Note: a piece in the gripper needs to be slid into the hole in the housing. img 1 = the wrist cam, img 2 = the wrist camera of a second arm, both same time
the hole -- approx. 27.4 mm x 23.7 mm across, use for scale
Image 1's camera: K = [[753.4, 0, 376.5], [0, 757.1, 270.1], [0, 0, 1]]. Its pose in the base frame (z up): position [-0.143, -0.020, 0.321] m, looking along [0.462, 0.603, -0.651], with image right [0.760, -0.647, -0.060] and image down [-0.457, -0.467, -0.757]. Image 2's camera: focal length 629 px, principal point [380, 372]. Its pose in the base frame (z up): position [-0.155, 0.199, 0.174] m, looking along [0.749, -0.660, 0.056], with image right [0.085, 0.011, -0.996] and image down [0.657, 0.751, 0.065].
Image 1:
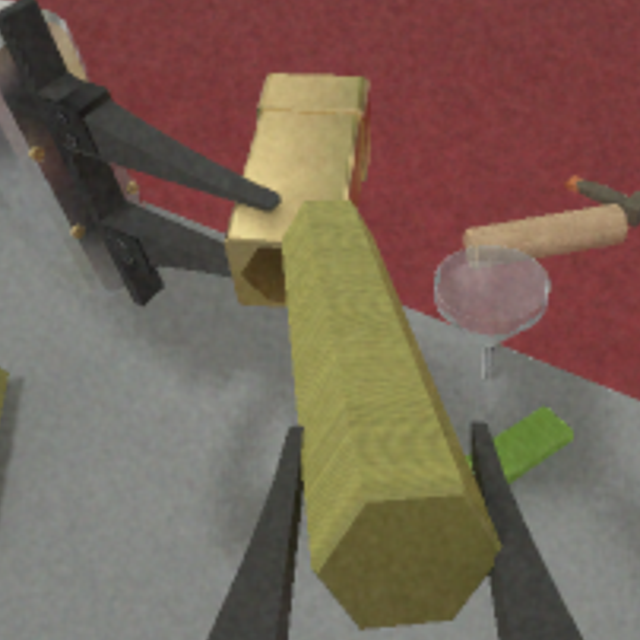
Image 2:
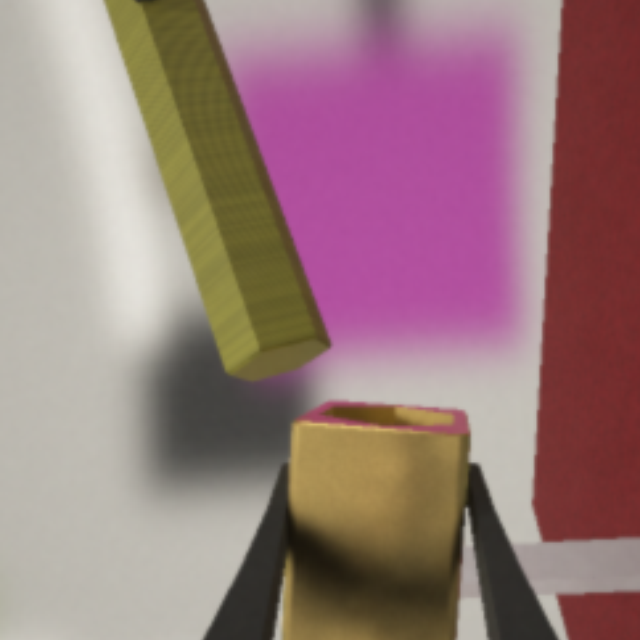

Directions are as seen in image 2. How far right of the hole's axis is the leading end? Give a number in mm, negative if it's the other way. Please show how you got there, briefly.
Leading end at [282, 361], hole at [389, 414]
Gap along the axis ≈ 7.7 mm
Pushed straight in, it lands at [280, 397]
Its miss has a component of 109.2 px left
Scale that way ≈ 5.04 px/mm
Offset = 109.2 / 5.04 = 21.7 mm
So: -21.7
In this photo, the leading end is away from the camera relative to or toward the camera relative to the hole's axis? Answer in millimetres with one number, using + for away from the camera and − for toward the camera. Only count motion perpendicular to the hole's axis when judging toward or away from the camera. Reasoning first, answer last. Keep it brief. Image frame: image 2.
Image 2: leading end at [282, 361], hole at [389, 414]
Image 1: leading end at [327, 237], hole at [287, 276]
Let g be the gap along the axis, d the offset away from image 2's camera, and s the offset to the right in image 2
s ≈ -21.7 mm
In image 2 it looks 9.8 mm out along the axis: 0.99 g + 0.14 d + 0.01 s = 9.8
In image 1 it looks 8.2 mm across the axis (right is positive): 0.92 d + 0.4 s = 8.2
Solving: g = 7.5 mm, d = 18.3 mm
So: +18.3
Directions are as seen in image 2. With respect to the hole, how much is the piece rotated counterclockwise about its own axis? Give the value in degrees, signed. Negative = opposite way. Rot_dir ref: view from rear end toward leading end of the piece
-3
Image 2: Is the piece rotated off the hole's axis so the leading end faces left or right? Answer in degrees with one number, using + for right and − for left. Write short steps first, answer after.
Leading end at [282, 361]
50 mm back along its center line: [211, 160]
If it were straight, that would be at [293, 119]
The difference has a component of 89.9 px left
At about 4.69 px/mm, that's 89.9 / 4.69 = 19.2 mm
Its rear end leans asin(19.2 / 50) = 23° that way, so its leading end points right
So: +23
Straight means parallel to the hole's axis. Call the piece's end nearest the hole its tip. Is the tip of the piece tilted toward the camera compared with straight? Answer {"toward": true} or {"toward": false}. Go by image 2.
{"toward": true}
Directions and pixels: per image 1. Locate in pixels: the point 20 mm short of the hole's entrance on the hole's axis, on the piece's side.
[276, 331]
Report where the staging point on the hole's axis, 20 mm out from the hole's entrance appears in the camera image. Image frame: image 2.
[395, 306]
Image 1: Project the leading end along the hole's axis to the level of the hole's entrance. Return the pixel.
[330, 216]
